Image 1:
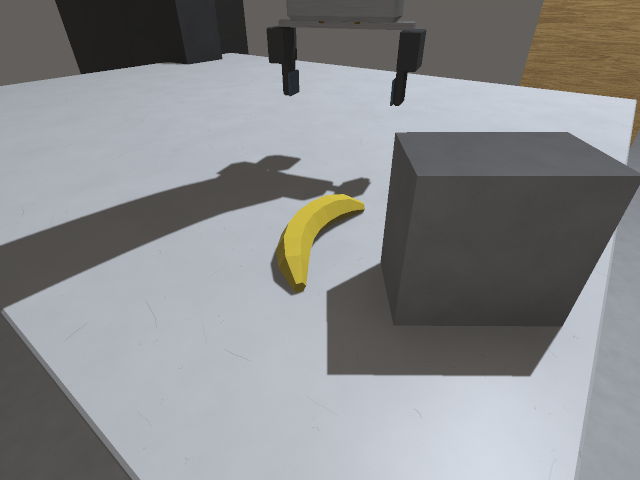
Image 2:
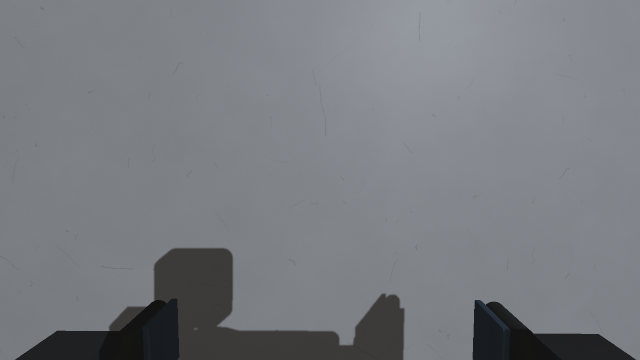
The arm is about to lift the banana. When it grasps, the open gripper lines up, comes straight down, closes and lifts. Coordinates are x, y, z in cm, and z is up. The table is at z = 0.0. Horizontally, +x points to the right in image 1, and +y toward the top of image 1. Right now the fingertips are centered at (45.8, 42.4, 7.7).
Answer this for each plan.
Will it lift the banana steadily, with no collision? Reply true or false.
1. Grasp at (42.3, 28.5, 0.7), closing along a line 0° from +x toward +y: true
